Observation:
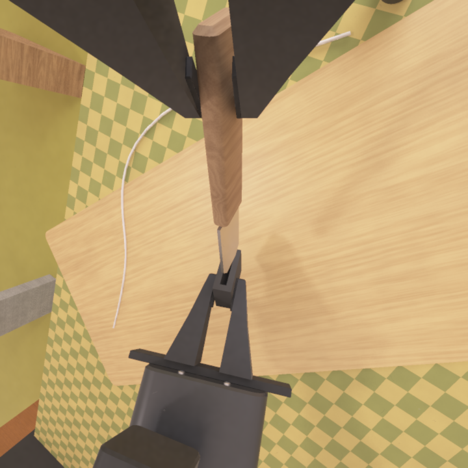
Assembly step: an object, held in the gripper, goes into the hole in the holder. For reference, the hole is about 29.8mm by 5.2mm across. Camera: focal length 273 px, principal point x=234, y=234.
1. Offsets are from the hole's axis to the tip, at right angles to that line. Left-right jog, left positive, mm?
2.8 mm
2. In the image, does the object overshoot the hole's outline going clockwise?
Yes.
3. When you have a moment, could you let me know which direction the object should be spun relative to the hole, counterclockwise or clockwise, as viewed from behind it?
Counterclockwise
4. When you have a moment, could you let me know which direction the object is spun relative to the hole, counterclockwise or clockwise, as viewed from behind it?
Clockwise
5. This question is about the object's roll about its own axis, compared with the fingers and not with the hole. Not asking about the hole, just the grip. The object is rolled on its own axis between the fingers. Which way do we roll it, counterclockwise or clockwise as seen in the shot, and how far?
Counterclockwise, 19.1°
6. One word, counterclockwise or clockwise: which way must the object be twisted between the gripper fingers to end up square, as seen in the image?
counterclockwise
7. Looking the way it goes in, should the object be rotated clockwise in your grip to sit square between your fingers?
No
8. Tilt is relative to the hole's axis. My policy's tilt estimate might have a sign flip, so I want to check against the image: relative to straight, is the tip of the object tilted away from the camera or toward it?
The tip is tilted toward the camera.
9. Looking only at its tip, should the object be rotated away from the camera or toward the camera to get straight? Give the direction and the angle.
Away from the camera, 2.0°
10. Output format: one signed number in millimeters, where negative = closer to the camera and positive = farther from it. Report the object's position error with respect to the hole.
-12.0
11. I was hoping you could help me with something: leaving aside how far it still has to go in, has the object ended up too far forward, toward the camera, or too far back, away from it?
forward
